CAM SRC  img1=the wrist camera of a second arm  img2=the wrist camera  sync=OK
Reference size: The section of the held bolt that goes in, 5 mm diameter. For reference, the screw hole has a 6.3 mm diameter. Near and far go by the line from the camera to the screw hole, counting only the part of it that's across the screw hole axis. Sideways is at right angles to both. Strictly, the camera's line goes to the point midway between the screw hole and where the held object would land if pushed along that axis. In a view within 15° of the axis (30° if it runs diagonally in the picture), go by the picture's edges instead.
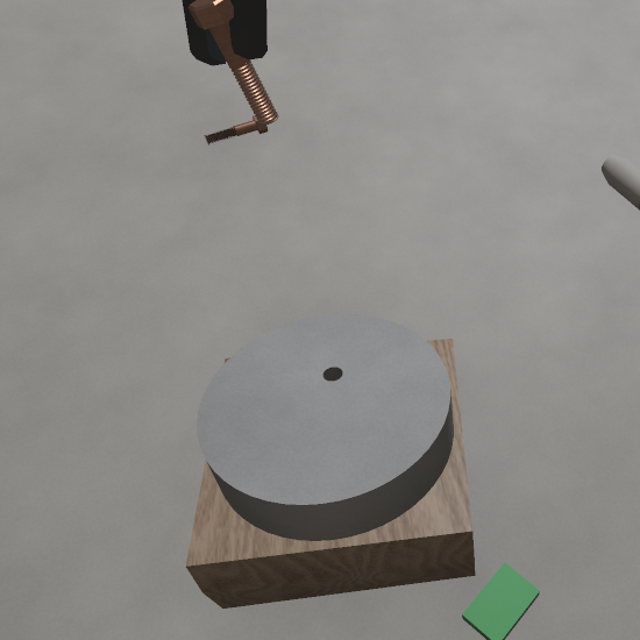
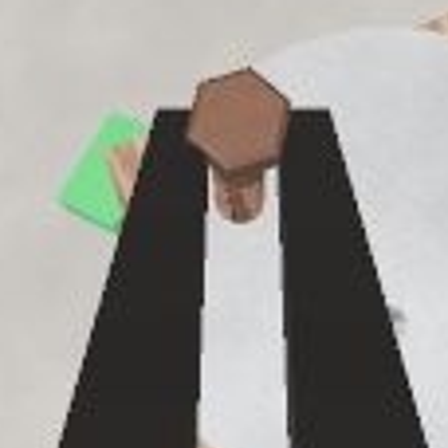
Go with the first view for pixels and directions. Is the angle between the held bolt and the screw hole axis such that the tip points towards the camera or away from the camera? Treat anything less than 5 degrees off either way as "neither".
towards
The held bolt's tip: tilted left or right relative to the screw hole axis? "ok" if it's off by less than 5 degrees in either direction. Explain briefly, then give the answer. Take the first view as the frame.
Tip at (269, 120)
20 mm back along its center line: (226, 37)
If it were straight, that would be at (248, 36)
The difference has a component of 21.5 px left
At about 4.82 px/mm, that's 21.5 / 4.82 = 4.5 mm
Its back end leans asin(4.5 / 20) = 13° that way, so its tip points right
=> right
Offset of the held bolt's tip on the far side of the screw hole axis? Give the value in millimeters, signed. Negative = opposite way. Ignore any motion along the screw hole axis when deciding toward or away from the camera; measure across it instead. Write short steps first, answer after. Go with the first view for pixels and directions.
The first view: tip at (269, 120), screw hole at (332, 374)
The second view: tip at (239, 200), screw hole at (386, 326)
Let g be the gap along the axis, d the offset away from the first view's camera, and s the offset to the right in the first view
s ≈ 0.2 mm
In the first view it looks 62.2 mm out along the axis: 0.69 g + 0.73 d = 62.2
In the second view it looks 19.0 mm out along the axis: 0.21 g - 0.93 d + 0.29 s = 19.0
Solving: g = 90.2 mm, d = 0.0 mm
=> 0.0
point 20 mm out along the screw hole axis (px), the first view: (321, 330)
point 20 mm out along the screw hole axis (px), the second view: (364, 306)
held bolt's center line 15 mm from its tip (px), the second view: (239, 159)
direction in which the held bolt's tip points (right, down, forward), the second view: [0.00, 0.31, 0.95]
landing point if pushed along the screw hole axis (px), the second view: (385, 326)
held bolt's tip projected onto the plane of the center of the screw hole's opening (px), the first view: (333, 374)
